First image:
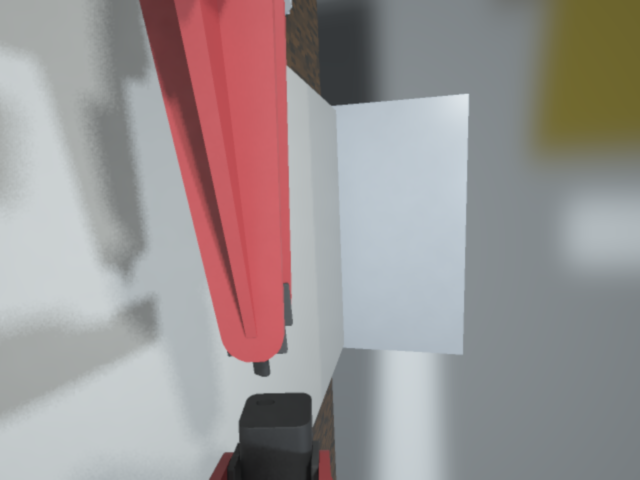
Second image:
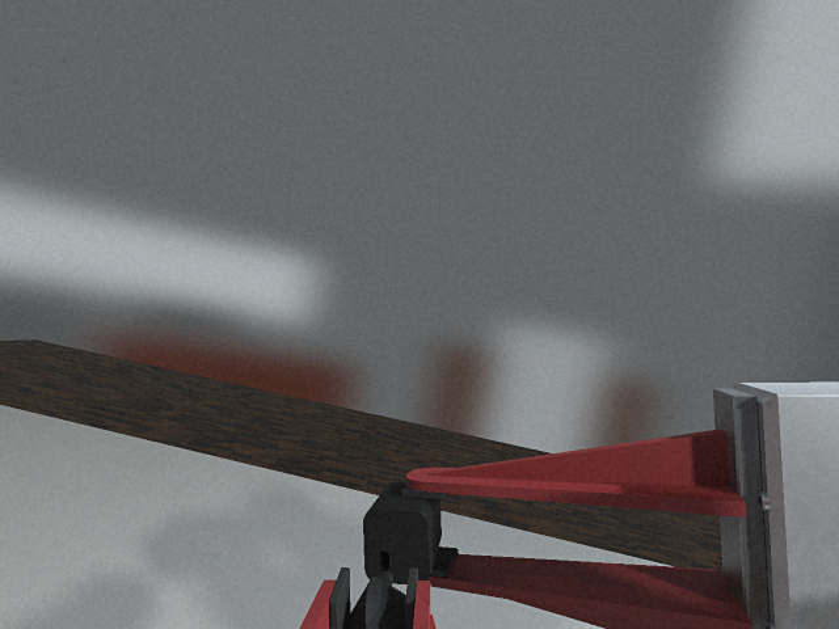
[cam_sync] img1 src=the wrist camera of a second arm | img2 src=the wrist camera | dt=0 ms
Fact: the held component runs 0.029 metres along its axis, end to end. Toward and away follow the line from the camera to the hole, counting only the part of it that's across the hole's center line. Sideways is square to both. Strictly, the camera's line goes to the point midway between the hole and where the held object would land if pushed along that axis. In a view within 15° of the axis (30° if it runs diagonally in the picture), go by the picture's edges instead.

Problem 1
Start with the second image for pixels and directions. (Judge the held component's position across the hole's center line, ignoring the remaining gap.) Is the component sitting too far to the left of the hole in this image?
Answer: No
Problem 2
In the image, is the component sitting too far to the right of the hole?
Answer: Yes
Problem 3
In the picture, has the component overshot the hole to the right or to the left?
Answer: It has overshot to the right.
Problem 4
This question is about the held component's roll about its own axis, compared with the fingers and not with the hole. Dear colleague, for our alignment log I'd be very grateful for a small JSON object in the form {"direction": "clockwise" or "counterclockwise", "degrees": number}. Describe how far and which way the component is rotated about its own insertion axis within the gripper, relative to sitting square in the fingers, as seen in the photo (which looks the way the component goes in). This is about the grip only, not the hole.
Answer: {"direction": "clockwise", "degrees": 31}
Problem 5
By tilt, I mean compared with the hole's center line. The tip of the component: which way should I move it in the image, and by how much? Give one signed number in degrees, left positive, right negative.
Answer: -8°
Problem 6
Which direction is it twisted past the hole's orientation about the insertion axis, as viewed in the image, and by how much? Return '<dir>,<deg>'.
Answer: clockwise,32
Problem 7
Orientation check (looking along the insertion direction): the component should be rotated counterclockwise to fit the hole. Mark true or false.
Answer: True
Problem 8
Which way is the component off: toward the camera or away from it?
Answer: Toward the camera, 1.5 mm.
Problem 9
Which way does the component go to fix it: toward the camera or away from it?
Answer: Away from the camera, 1.5 mm.
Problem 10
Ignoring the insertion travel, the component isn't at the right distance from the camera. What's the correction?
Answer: Move it farther from the camera.
